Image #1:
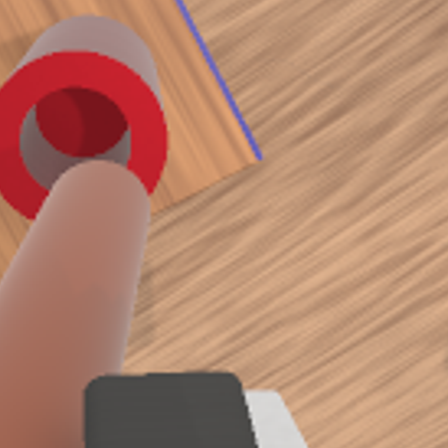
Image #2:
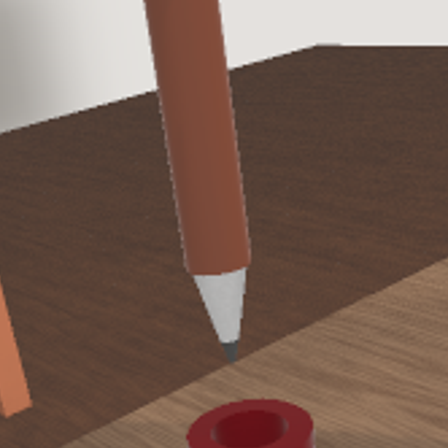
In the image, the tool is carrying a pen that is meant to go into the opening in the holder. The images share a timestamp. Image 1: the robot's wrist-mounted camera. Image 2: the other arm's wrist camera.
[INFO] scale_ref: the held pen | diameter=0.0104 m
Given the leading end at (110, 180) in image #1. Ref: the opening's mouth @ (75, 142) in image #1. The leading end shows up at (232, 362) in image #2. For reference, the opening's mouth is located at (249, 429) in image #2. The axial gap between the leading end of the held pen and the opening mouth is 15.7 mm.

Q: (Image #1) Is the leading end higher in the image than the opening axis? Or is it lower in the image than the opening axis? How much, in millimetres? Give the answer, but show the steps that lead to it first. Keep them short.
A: Leading end at (110, 180), opening at (75, 142)
Gap along the axis ≈ 15.7 mm
Pushed straight in, it lands at (111, 156)
Its miss has a component of 13.6 px down in the image
Scale that way ≈ 8.07 px/mm
Offset = 13.6 / 8.07 = 1.7 mm
Answer: 1.7 mm lower
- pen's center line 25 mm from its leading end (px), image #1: (92, 230)
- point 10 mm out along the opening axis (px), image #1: (72, 156)
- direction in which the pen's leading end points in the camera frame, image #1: [0.12, -0.07, 0.99]
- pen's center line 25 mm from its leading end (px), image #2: (211, 212)
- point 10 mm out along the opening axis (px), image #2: (242, 379)
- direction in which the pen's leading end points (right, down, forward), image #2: [0.15, 0.89, 0.44]
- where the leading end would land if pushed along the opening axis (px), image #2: (243, 443)

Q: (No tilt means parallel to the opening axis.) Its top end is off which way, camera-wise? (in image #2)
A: Away from the camera.

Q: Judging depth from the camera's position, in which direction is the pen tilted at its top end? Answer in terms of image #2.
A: Away from the camera's position
